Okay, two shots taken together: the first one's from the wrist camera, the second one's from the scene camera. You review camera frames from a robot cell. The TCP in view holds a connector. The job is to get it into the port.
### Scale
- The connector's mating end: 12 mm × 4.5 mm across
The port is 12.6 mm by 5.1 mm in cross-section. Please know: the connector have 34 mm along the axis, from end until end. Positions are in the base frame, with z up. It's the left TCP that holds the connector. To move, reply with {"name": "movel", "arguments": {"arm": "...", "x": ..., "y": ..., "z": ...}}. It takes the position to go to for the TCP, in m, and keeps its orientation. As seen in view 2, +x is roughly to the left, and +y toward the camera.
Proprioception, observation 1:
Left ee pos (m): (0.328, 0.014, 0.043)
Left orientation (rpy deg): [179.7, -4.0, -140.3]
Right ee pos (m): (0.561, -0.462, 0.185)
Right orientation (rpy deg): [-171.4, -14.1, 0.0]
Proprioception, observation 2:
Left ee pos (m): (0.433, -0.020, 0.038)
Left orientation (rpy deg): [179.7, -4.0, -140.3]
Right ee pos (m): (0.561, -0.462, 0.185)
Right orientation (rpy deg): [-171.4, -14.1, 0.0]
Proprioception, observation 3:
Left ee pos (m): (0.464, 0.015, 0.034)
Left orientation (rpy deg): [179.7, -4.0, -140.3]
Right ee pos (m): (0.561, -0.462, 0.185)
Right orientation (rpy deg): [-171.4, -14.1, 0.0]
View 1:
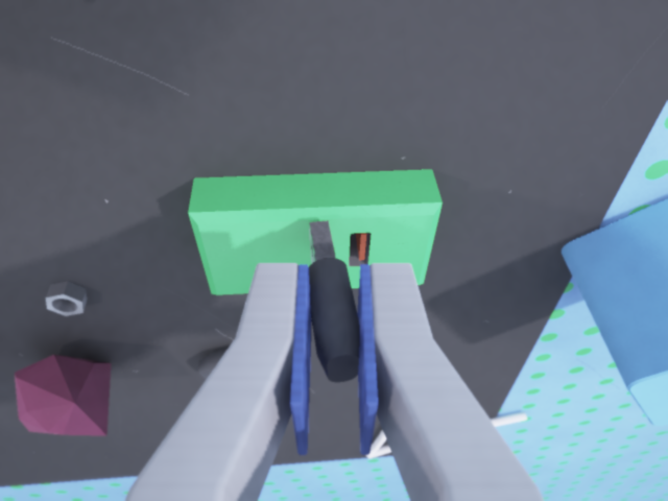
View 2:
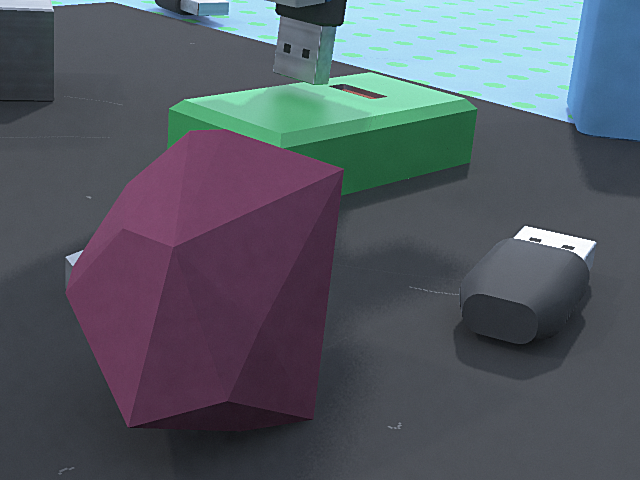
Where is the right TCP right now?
(0.561, -0.462, 0.185)
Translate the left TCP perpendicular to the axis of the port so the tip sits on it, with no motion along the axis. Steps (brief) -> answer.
Now at (0.464, 0.015, 0.034)
Move by (-0.012, -0.001, 0.000)
x: 0.464 - 0.012 = 0.452
y: 0.015 - 0.001 = 0.014
z: 0.034 + 0.000 = 0.034
=> {"name": "movel", "arguments": {"arm": "left", "x": 0.452, "y": 0.014, "z": 0.034}}
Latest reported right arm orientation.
[-171.4, -14.1, 0.0]
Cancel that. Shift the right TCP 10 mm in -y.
{"name": "movel", "arguments": {"arm": "right", "x": 0.561, "y": -0.472, "z": 0.185}}
